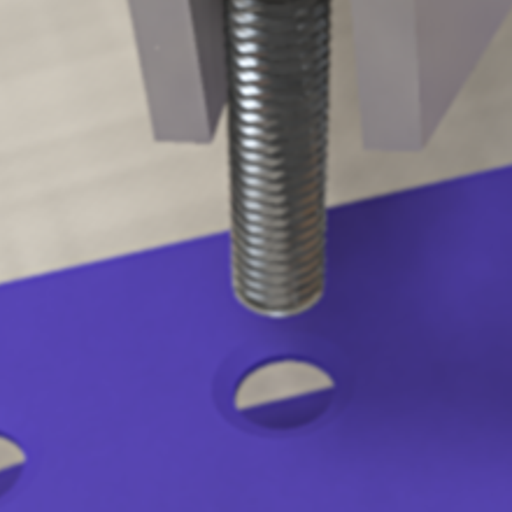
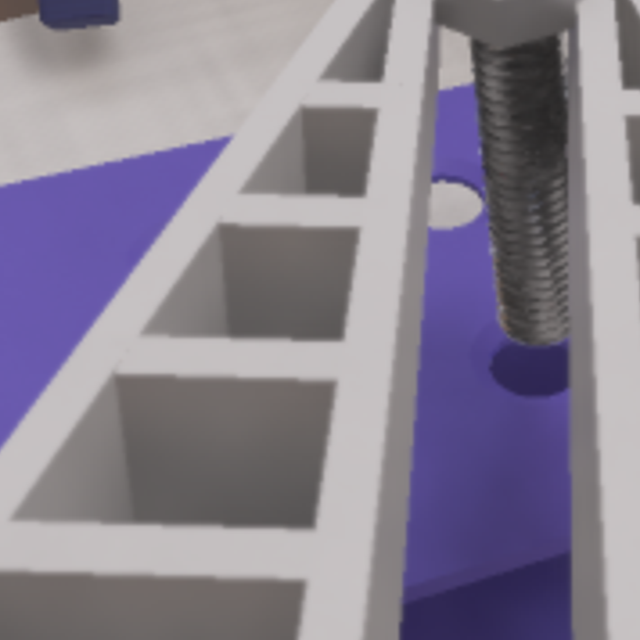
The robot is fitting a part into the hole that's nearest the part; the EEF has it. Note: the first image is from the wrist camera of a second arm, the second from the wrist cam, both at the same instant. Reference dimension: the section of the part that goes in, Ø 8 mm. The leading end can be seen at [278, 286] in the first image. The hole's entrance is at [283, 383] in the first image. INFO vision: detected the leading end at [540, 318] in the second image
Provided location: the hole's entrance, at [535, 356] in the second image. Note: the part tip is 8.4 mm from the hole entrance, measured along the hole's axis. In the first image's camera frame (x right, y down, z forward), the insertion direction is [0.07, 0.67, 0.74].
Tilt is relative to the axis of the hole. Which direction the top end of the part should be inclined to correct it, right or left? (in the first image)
It should be inclined to the left.
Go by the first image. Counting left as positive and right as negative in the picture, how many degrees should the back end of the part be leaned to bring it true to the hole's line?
5°
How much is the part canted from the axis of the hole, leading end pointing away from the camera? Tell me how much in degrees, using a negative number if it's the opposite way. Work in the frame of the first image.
1
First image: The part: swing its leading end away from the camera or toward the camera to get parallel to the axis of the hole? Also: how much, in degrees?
1° toward
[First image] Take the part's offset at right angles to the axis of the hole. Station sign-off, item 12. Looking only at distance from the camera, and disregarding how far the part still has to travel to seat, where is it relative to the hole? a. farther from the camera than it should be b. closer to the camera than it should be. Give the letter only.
a
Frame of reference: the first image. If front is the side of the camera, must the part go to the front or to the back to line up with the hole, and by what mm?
To the front, 3 mm.
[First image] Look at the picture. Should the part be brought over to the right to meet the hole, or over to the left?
left
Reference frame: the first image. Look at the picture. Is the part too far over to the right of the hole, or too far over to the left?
right
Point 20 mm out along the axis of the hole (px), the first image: [259, 213]
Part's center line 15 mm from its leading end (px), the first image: [277, 151]
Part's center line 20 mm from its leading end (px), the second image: [526, 148]
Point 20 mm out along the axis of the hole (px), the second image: [542, 196]
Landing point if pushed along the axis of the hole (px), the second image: [537, 383]
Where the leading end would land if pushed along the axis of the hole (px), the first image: [287, 353]
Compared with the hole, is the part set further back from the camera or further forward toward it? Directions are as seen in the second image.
Further forward
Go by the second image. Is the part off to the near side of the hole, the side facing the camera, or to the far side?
near
